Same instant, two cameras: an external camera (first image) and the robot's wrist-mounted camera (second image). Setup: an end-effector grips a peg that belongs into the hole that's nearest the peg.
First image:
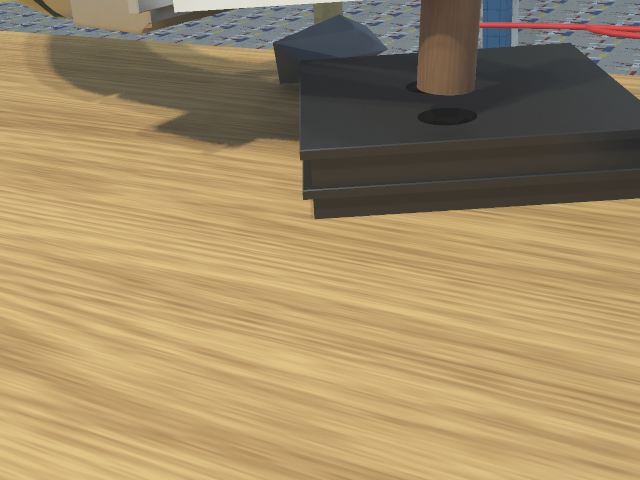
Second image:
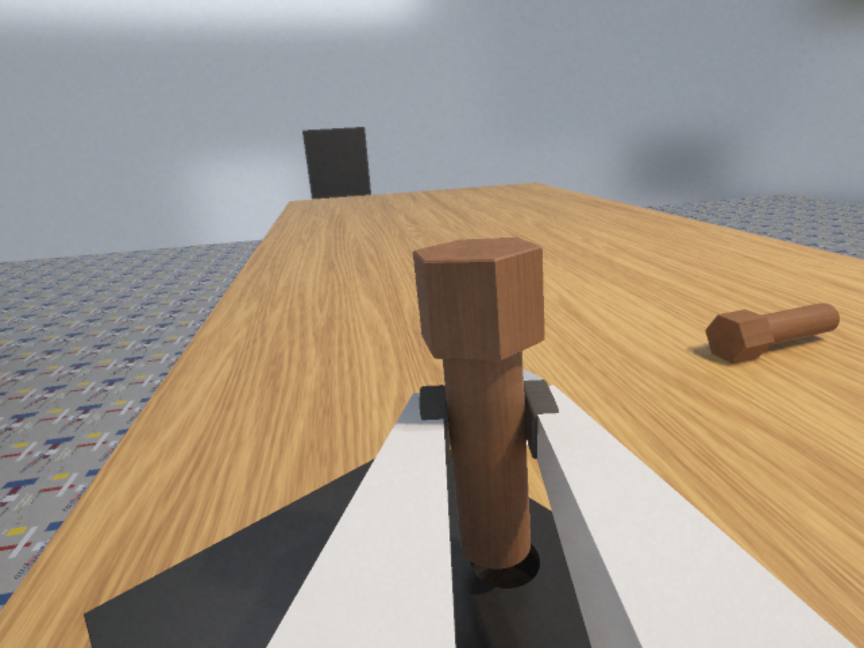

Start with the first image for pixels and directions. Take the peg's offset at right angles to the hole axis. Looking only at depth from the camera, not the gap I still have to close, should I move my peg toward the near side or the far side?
Toward the near side.

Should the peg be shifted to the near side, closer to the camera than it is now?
Yes

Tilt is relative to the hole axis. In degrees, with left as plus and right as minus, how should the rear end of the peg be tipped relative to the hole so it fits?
+4°

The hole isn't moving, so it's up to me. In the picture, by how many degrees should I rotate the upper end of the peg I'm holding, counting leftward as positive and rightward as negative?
4°
